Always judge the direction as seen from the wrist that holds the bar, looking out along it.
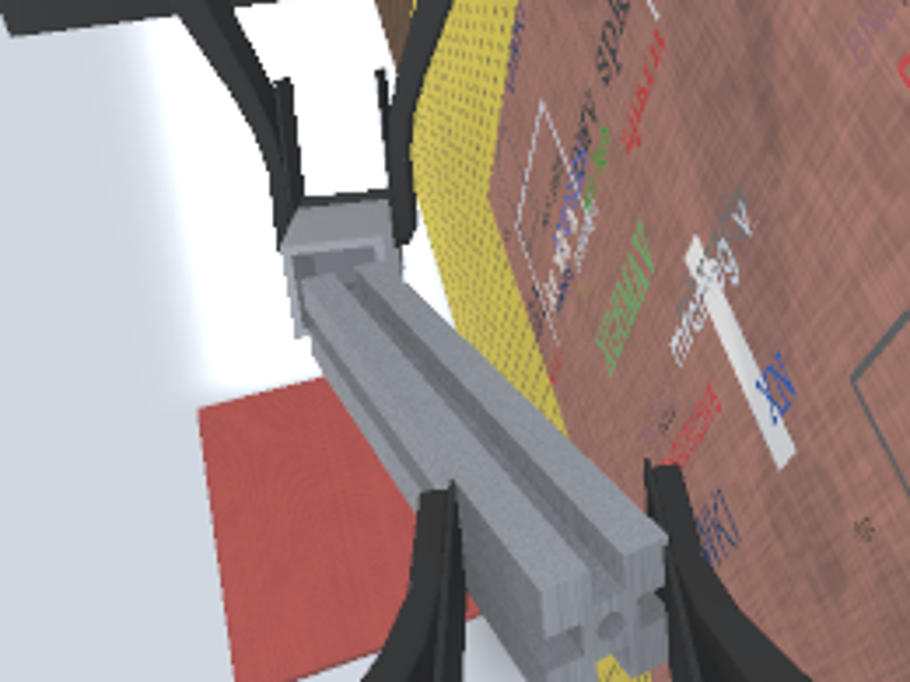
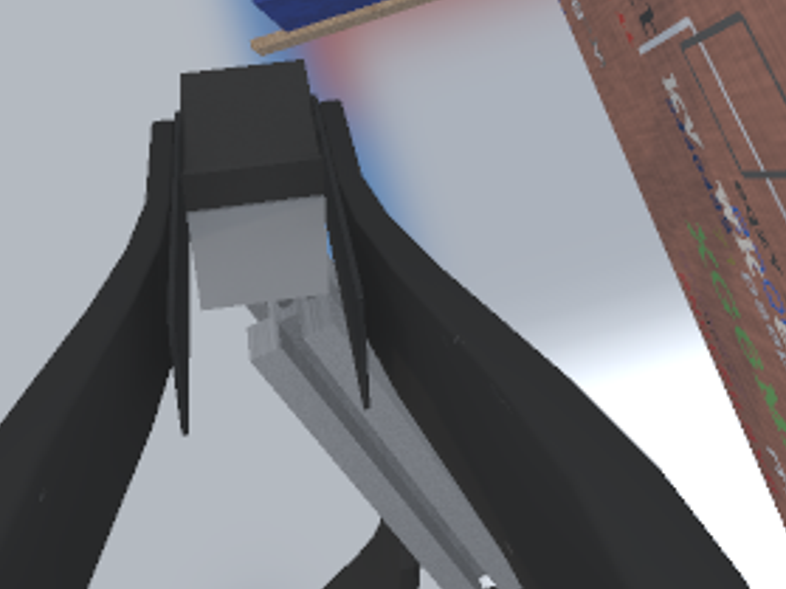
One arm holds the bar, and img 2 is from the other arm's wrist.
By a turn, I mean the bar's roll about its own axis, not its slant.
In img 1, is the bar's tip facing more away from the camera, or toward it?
away
